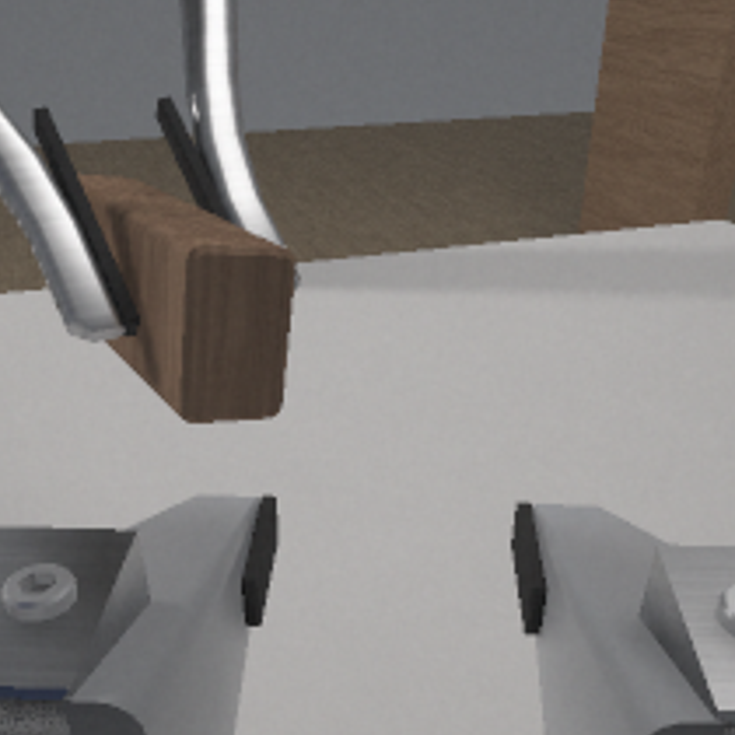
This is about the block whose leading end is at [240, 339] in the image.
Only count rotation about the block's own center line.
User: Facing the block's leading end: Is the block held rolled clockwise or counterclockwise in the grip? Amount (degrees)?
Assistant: Clockwise, 10 degrees

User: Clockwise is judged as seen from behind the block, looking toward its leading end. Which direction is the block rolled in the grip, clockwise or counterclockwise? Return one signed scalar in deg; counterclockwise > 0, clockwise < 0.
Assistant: 10

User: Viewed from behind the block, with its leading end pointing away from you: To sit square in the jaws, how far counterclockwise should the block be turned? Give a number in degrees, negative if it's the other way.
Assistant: -10

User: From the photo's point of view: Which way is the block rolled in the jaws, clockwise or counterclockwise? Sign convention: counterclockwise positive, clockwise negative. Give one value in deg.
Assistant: -10
